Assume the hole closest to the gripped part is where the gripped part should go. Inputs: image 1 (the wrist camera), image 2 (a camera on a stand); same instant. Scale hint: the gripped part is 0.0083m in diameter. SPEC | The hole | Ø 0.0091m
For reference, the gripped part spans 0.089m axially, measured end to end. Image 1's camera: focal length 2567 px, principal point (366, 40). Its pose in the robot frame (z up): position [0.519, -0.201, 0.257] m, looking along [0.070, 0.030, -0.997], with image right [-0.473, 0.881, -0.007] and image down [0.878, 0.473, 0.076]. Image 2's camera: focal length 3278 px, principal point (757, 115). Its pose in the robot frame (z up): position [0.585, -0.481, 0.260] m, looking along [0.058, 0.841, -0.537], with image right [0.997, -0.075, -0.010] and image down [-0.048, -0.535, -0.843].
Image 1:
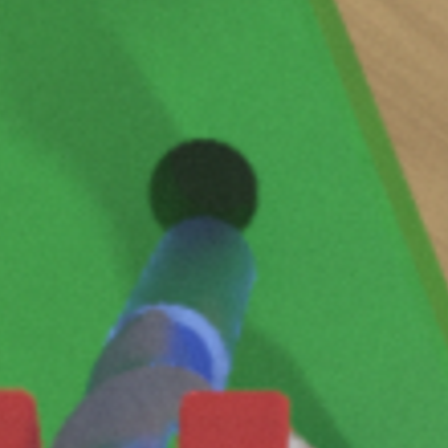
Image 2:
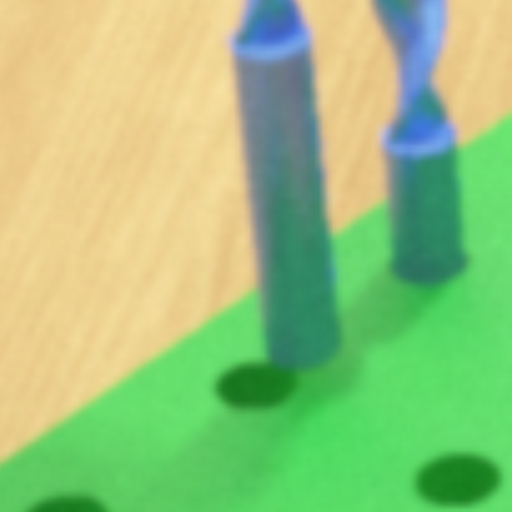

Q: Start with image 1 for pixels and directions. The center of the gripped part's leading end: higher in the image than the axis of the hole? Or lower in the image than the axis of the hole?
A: lower
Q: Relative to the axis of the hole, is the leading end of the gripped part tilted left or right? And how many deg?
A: 0°
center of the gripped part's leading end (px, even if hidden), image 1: (204, 267)
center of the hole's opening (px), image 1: (203, 193)
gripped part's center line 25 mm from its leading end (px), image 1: (180, 325)
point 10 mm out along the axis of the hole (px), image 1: (194, 210)
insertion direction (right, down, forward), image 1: [0.01, -0.08, 1.00]
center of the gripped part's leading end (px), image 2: (303, 351)
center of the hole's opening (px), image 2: (256, 384)
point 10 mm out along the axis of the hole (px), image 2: (247, 308)
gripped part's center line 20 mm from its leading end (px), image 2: (287, 196)
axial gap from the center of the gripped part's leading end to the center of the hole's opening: 2 mm
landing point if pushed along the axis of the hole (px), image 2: (305, 366)
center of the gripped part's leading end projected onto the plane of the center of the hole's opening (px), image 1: (205, 263)
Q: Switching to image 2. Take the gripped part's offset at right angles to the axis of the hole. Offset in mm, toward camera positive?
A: -2 mm
